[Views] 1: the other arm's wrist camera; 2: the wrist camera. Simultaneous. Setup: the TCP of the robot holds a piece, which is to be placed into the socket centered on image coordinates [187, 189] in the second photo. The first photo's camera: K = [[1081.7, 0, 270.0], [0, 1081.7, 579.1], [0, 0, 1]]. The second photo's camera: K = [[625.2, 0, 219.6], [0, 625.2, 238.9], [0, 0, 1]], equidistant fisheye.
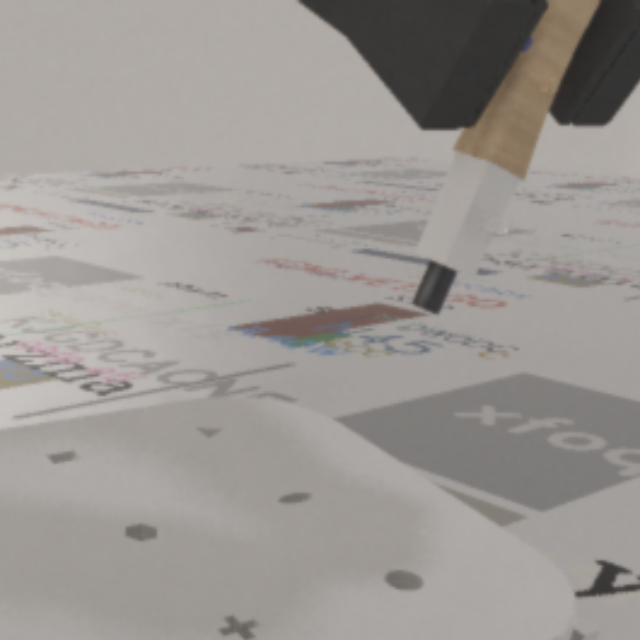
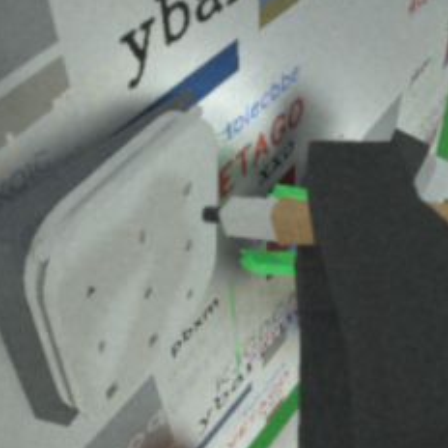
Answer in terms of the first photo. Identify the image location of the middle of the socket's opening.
(404, 580)

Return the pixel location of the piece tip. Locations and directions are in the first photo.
(424, 309)

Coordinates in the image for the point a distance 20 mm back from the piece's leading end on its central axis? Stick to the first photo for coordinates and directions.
(482, 177)

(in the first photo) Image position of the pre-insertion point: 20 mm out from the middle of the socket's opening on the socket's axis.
(429, 441)

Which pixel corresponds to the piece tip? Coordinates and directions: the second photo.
(206, 214)

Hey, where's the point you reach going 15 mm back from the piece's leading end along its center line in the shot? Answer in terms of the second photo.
(257, 218)

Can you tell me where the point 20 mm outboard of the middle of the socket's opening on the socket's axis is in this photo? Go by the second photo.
(242, 210)

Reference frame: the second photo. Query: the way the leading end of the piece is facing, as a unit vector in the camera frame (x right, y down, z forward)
[-0.82, -0.09, 0.57]

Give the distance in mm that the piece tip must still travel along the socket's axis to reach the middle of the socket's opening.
25 mm

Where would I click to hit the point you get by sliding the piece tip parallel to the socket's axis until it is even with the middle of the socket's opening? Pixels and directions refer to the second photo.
(127, 183)

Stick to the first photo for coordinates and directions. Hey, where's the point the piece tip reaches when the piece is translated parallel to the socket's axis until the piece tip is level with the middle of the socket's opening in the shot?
(399, 459)

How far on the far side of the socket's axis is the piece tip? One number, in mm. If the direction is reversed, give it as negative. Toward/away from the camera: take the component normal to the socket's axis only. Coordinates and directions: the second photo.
-38

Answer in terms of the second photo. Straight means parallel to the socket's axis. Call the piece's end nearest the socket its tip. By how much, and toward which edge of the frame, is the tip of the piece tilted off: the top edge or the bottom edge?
14.0° toward the bottom edge

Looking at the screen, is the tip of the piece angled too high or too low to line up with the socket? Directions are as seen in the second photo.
Too low

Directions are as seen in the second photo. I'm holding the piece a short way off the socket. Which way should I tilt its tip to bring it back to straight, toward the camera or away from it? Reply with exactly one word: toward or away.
toward

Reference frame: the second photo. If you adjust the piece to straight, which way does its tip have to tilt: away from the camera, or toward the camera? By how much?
Toward the camera, 14.9 degrees

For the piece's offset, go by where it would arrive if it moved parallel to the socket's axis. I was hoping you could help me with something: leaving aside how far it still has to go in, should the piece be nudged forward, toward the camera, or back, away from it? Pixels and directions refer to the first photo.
forward

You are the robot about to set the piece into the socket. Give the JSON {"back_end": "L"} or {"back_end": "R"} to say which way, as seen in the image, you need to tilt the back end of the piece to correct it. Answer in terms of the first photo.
{"back_end": "L"}

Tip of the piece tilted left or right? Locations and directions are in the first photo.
Left
